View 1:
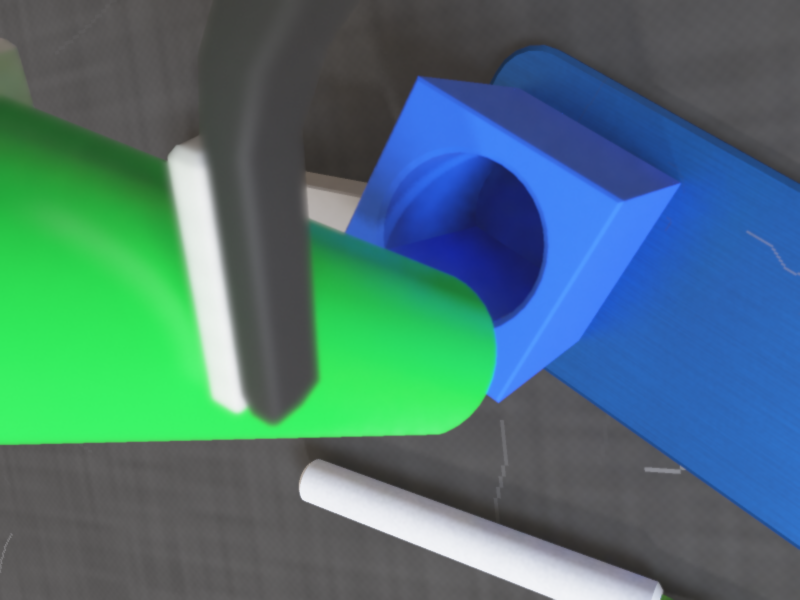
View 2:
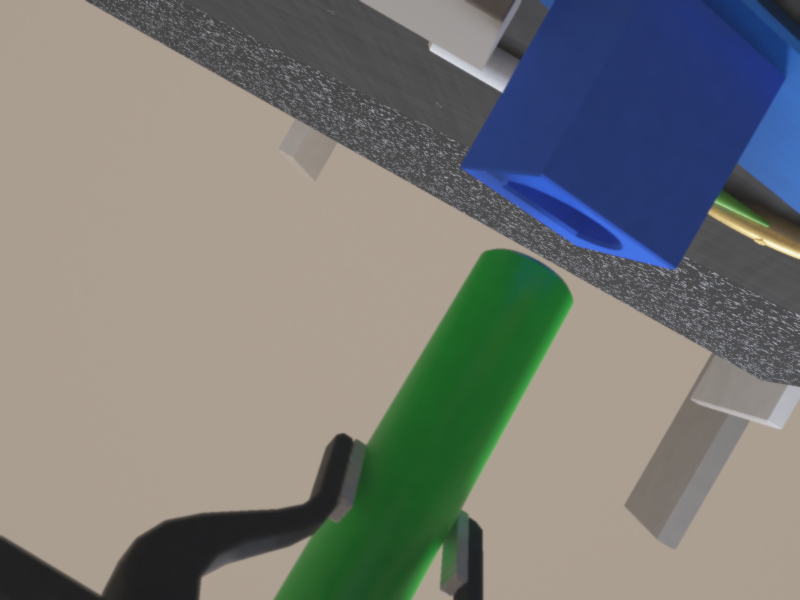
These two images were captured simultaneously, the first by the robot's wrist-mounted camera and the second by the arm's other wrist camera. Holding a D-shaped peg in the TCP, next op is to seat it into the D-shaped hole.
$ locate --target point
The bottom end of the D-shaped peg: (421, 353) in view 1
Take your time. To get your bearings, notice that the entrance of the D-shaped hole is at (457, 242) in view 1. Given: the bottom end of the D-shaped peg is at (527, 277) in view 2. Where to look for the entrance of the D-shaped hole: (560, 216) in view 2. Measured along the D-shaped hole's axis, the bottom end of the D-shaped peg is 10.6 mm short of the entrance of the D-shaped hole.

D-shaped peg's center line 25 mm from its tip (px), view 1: (297, 330)
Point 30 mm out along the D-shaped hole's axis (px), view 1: (321, 281)
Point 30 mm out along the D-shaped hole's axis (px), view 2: (472, 370)
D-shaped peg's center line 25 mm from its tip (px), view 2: (461, 392)
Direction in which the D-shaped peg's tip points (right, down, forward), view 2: [0.51, -0.81, 0.30]
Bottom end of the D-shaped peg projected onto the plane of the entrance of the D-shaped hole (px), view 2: (556, 227)
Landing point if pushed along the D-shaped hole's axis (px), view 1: (459, 333)
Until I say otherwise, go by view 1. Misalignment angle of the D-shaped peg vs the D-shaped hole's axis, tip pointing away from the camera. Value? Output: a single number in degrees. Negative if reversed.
7.8
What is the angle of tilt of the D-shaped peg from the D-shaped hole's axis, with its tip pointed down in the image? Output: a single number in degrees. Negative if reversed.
16.5
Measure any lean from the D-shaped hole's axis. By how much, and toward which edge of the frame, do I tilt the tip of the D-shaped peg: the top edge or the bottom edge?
16.5° toward the top edge
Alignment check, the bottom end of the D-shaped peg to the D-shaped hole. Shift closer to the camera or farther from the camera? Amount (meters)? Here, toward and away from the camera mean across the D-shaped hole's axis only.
0.0045 m closer
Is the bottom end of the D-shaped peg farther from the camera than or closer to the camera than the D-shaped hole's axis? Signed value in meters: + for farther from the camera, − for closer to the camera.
0.0045
